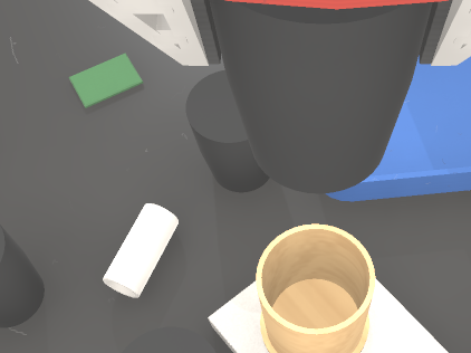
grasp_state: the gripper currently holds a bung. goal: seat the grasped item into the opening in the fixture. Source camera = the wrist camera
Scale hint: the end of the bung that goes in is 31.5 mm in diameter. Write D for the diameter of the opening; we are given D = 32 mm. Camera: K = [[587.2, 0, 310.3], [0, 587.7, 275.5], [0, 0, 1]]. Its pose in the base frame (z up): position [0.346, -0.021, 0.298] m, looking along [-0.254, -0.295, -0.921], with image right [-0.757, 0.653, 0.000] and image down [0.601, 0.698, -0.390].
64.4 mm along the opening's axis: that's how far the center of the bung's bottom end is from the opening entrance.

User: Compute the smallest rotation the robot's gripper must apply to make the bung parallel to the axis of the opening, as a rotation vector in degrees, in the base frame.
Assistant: [-4, 3, 0]
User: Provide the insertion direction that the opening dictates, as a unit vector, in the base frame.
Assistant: [0.00, 0.00, -1.00]
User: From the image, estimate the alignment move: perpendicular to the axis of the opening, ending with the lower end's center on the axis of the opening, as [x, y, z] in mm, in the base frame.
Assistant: [1.5, 1.6, 0.0]
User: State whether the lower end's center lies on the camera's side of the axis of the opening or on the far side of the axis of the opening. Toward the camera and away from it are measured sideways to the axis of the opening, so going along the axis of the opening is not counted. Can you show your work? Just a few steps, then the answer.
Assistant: Lower end at (318, 138), opening at (315, 276)
Gap along the axis ≈ 64.4 mm
Pushed straight in, it lands at (315, 270)
Its miss has a component of 6.8 px away from the camera
Scale that way ≈ 3.11 px/mm
Offset = 6.8 / 3.11 = 2.2 mm
So: far side
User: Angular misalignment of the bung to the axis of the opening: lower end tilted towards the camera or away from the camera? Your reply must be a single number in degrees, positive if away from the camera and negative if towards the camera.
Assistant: -5
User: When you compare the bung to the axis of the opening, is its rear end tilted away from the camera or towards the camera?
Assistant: away
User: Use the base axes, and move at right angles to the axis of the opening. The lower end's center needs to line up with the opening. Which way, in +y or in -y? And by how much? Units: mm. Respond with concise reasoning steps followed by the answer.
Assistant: Move right ≈ 0.0 mm, along [-0.74, 0.67, 0.00]
Move away from the camera ≈ -2.2 mm, along [-0.67, -0.74, 0.00]
y: 0.0 × 0.67 + -2.2 × -0.74 = 1.6 mm
So: +y, 1.6 mm
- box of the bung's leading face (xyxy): [250, 89, 385, 193]
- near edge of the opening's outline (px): (314, 328)
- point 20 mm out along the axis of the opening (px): (316, 247)
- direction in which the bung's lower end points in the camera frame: [0.00, 0.47, 0.88]
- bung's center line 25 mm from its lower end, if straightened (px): (320, 41)
